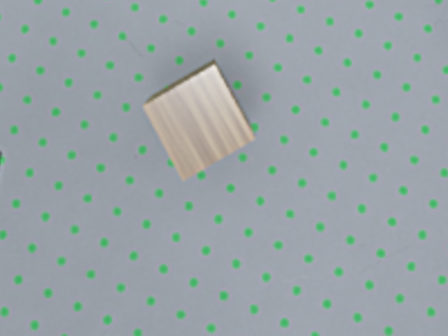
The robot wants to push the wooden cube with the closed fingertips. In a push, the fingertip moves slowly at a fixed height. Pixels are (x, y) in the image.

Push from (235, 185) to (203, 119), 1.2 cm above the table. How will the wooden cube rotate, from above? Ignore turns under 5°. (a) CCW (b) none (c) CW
b
